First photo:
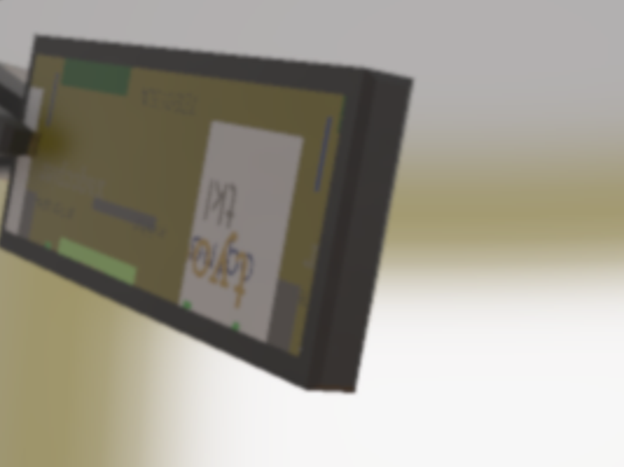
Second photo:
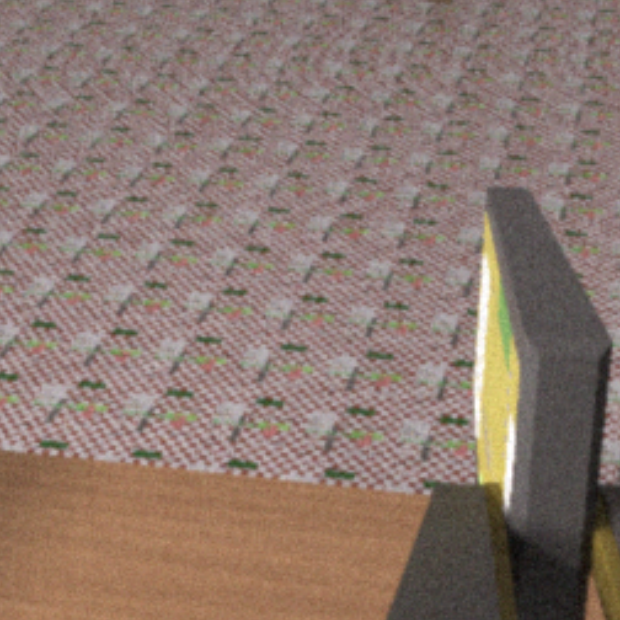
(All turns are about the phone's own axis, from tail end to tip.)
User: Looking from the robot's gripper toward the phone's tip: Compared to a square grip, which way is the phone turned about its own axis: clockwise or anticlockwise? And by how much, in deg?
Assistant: Clockwise, 4°

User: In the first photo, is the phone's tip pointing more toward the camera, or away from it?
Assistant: Toward
